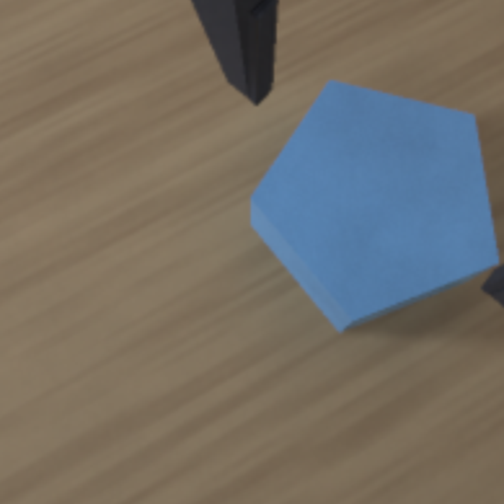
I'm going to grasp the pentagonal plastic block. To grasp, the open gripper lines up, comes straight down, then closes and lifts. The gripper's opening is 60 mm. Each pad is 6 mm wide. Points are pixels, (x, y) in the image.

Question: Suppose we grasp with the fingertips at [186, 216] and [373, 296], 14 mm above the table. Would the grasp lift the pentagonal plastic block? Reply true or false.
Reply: false
